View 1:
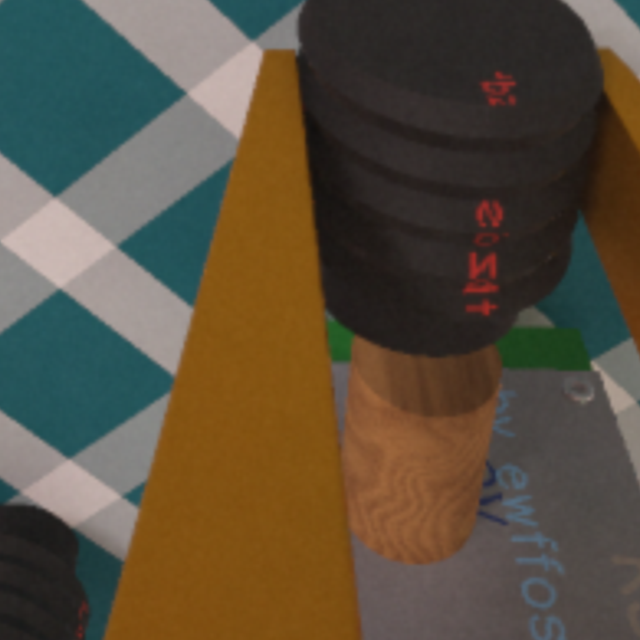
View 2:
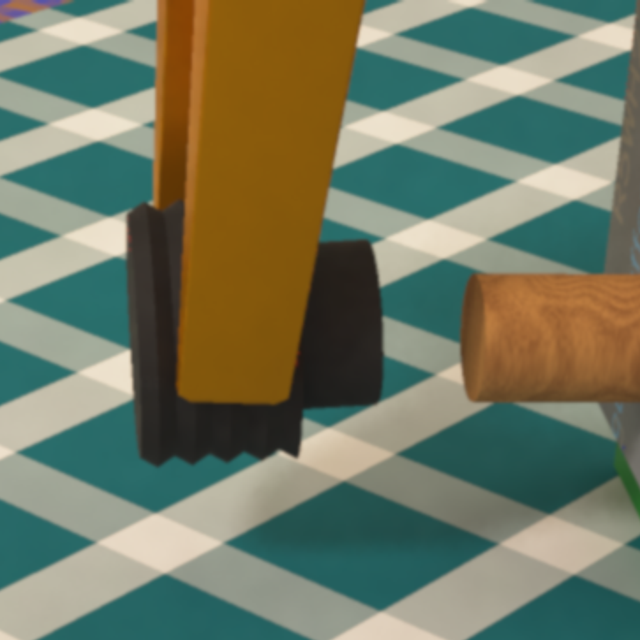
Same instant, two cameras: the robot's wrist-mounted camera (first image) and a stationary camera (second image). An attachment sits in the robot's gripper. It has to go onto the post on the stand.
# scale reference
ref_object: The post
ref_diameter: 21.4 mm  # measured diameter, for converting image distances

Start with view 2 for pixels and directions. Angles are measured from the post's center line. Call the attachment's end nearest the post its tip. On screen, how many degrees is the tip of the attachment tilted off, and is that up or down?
4°, up
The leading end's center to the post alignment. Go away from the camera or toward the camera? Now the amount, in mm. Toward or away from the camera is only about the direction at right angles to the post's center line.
Away, 5.4 mm
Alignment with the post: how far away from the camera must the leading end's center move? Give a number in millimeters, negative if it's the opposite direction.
5.4
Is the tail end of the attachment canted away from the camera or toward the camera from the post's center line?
Away
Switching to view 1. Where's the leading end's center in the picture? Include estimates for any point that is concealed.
[414, 284]
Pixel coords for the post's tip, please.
[426, 355]
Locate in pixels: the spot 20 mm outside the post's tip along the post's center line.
[441, 247]
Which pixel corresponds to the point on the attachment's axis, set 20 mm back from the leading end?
[430, 155]
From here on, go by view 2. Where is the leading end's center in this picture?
[372, 322]
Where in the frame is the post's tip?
[472, 337]
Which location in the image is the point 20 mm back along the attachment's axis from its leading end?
[250, 329]
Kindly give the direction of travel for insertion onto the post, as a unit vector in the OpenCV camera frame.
[1.00, 0.00, 0.05]
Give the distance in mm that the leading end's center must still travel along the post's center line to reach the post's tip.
17.7 mm
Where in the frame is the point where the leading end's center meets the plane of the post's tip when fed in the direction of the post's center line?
[479, 322]
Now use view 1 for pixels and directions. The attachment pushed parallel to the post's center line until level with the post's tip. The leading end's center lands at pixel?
[402, 379]
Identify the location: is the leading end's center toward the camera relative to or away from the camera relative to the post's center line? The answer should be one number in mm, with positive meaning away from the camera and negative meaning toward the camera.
-5.3
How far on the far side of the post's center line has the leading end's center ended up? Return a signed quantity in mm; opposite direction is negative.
-5.3
